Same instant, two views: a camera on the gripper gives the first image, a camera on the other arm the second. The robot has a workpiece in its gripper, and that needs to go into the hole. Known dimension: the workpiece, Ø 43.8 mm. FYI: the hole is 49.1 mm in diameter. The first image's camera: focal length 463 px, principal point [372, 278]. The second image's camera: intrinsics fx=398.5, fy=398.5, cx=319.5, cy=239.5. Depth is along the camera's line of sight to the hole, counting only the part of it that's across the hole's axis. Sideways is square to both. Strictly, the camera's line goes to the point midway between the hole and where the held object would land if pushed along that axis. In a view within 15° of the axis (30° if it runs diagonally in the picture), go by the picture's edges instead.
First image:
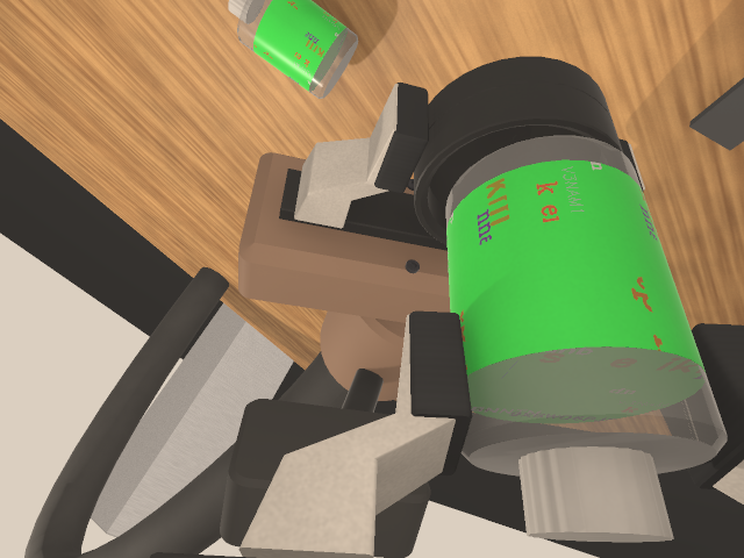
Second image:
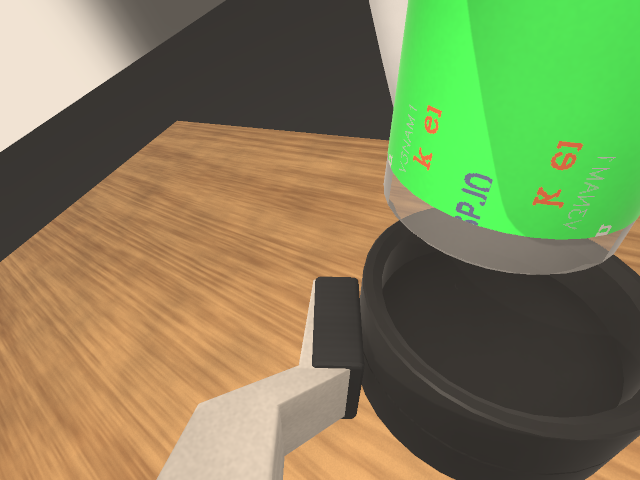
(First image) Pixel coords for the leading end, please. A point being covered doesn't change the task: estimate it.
[535, 199]

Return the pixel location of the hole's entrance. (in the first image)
[514, 199]

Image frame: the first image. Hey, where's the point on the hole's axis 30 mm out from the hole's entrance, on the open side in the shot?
[528, 291]

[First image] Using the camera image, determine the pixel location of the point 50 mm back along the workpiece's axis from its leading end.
[571, 399]

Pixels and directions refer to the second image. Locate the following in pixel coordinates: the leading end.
[492, 204]

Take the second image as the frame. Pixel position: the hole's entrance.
[509, 288]

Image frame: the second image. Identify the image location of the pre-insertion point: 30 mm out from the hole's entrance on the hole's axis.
[576, 147]

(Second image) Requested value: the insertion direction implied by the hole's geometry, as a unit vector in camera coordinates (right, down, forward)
[-0.01, 0.76, 0.65]

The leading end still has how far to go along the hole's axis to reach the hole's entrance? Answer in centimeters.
1.11 cm

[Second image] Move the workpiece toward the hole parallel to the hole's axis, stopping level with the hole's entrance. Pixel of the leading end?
[477, 245]

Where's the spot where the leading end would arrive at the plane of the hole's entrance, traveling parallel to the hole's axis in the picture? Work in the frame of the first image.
[529, 167]

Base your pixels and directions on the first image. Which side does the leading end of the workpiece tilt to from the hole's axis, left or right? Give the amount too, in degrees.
0 degrees

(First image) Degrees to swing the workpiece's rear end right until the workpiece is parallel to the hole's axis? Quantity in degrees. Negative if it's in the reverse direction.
0

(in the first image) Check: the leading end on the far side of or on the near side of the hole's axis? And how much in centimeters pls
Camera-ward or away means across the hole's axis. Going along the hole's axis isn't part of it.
Near side, 1.17 cm

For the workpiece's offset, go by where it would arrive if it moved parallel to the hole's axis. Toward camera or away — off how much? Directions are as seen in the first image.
11.7 mm toward the camera.

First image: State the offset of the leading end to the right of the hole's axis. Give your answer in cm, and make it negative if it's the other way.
0.50

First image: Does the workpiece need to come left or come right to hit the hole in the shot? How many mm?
Left, 5.0 mm

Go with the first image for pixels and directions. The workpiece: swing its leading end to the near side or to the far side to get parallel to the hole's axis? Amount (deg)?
0 degrees

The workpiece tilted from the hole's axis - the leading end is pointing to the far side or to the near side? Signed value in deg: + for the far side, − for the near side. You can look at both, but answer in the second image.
0

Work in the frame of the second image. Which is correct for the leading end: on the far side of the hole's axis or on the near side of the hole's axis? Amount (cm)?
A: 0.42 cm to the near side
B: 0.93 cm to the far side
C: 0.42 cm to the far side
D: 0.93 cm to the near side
B

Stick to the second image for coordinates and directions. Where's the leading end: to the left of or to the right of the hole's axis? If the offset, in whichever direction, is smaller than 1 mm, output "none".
Left

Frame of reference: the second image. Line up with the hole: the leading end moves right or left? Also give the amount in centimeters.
Right, 0.87 cm
